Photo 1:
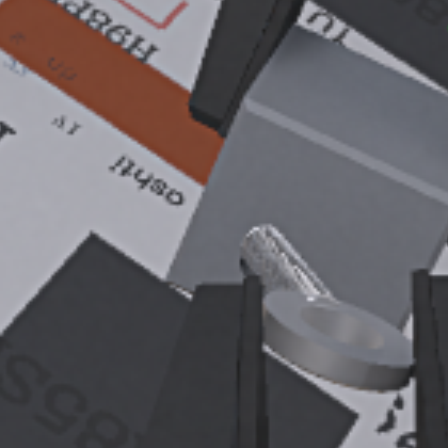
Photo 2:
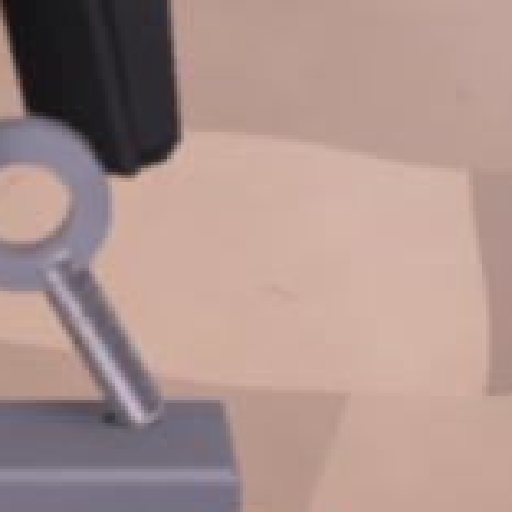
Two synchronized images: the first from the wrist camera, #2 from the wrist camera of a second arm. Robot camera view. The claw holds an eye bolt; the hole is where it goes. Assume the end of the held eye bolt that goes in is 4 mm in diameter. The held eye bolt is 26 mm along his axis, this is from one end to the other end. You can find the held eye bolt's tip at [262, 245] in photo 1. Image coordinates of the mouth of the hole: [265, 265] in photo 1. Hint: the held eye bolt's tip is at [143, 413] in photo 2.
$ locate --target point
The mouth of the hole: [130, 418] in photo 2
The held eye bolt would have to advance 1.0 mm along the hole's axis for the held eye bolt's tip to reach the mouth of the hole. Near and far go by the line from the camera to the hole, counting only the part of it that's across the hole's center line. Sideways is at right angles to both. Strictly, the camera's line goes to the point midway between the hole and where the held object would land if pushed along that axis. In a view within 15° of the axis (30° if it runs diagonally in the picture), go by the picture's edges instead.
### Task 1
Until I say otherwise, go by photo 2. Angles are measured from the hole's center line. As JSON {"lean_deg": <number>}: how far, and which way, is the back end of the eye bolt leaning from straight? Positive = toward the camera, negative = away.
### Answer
{"lean_deg": 14}

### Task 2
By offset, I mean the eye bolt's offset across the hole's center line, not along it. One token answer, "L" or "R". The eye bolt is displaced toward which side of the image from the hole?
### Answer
R

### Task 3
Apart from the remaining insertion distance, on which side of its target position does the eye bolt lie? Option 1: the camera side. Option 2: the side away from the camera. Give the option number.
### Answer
1

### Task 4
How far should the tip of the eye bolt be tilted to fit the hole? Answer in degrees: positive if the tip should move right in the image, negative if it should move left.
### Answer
-27°
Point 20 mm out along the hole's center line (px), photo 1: [208, 372]
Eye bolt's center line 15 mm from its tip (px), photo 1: [317, 317]
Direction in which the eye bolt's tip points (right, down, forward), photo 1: [-0.34, -0.23, 0.91]
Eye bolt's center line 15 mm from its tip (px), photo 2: [51, 254]
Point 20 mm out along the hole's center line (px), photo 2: [131, 161]
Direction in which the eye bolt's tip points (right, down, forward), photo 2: [0.46, 0.82, 0.35]
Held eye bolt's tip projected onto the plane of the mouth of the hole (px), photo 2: [143, 426]
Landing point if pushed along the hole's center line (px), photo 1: [264, 240]

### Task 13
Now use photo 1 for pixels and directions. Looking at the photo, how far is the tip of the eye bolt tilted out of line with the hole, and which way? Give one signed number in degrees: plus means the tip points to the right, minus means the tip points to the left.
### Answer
-26°

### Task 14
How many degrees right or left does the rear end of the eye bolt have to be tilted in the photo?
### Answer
26° left.
